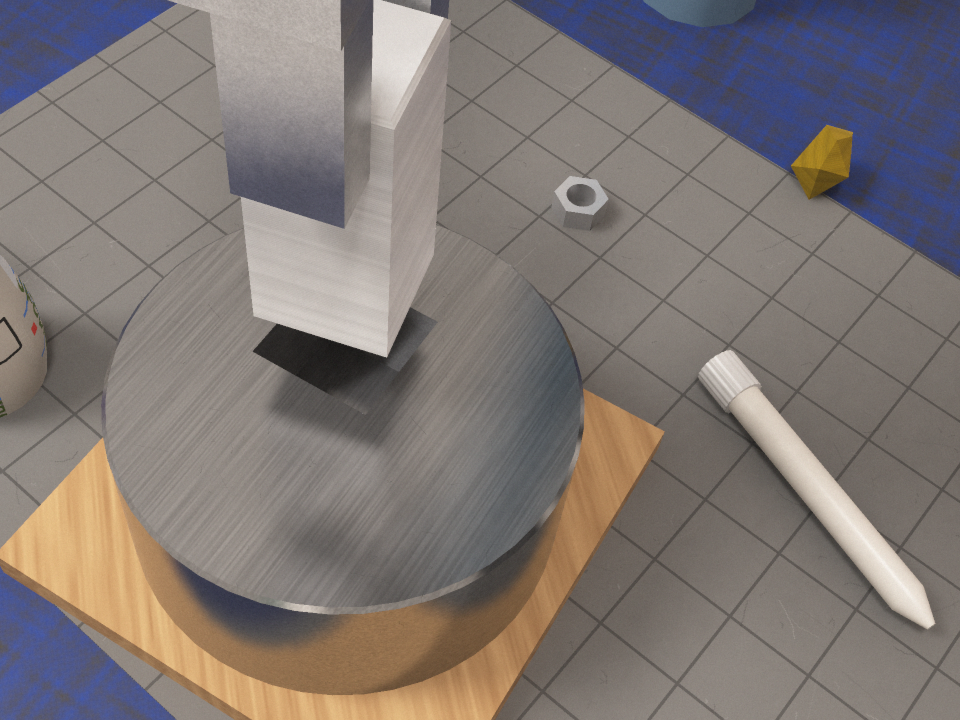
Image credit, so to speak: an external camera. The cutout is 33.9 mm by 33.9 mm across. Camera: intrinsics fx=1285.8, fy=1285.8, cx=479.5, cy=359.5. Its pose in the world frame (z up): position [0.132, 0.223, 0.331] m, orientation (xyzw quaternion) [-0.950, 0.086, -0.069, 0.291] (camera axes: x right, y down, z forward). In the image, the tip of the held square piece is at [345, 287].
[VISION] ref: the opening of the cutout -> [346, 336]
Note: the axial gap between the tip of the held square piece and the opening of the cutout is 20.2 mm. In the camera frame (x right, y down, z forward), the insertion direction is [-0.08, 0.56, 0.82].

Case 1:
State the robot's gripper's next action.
Twist the held square piece 13 deg clockwise, as seen from its top. Then guide it straight in.

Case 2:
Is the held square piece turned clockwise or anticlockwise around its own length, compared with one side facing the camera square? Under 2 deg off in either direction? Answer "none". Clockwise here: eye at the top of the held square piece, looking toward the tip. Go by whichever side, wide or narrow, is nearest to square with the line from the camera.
Clockwise

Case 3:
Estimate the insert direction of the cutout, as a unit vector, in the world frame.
[0.00, 0.00, -1.00]

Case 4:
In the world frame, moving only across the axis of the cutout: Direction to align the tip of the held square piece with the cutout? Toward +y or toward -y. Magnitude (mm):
0 mm

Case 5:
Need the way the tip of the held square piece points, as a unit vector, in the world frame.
[0.00, -0.02, -1.00]
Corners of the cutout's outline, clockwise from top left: [329, 264], [438, 321], [365, 414], [252, 351]
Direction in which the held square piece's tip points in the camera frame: [-0.08, 0.58, 0.81]
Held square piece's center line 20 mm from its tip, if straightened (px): [345, 234]
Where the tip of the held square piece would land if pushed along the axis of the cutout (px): [346, 336]
